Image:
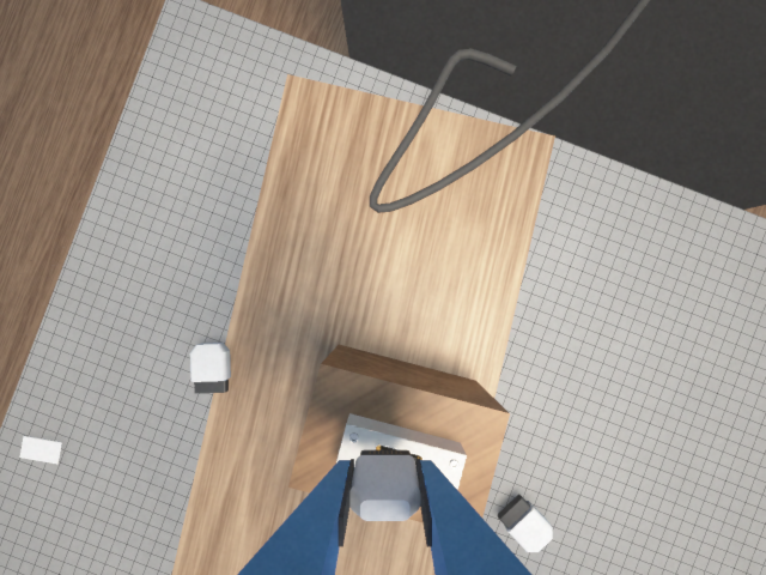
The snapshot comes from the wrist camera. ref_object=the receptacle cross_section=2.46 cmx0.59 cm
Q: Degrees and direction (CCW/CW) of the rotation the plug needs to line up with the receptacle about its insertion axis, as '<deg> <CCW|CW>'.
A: 15 CW

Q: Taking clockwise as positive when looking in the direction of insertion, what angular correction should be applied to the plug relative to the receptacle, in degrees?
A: 15°

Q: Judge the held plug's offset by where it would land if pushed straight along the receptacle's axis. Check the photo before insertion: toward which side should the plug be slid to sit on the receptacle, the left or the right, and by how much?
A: The right, 6.5 mm

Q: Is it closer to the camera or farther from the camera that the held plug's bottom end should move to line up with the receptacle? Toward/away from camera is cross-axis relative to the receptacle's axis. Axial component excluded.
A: farther
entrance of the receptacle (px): (398, 455)
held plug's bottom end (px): (385, 455)
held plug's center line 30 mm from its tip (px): (385, 498)
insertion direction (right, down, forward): [0.00, 0.00, 1.00]
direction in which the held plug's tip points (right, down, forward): [0.00, 0.00, 1.00]
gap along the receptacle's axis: 10.3 mm
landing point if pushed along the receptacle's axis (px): (385, 444)
